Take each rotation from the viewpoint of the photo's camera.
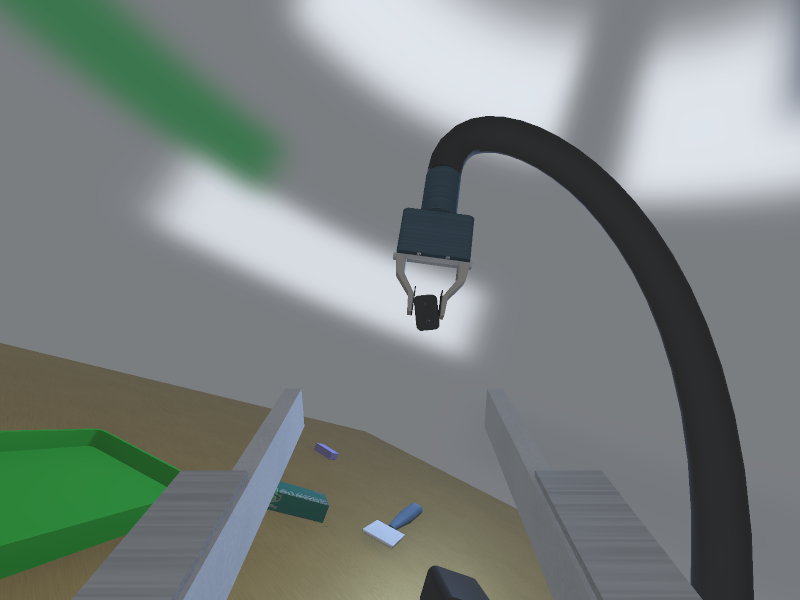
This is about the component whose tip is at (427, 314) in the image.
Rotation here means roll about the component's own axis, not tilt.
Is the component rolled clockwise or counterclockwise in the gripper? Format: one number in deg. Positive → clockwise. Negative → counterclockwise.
-14
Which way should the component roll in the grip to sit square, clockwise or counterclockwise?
clockwise
